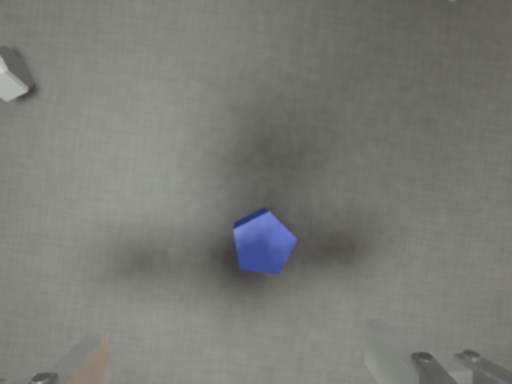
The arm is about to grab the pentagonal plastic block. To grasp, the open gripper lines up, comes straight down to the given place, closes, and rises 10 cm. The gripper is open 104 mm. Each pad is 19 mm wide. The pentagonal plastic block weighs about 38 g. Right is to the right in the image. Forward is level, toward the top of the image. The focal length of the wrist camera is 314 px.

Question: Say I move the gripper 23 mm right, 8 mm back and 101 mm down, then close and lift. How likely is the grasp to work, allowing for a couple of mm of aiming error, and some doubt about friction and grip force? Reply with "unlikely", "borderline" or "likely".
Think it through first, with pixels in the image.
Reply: Open fingertips: (198, 286) and (339, 280)
Their height above the table: 16 mm
Way in: clear.
Between the pads: nothing. They close 2 mm to the side of it.
Answer: unlikely

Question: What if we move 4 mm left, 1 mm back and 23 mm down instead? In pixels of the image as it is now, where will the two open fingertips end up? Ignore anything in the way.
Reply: (120, 330) and (338, 319)

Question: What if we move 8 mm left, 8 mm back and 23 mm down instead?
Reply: (111, 345) and (328, 334)

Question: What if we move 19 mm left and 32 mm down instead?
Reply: (96, 320) and (304, 311)

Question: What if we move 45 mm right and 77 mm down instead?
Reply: (227, 286) and (383, 280)
